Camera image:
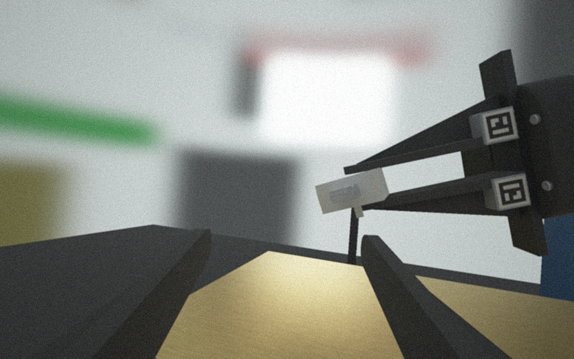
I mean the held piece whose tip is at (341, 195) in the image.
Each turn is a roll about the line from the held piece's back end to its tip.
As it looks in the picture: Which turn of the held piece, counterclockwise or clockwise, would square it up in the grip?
Clockwise
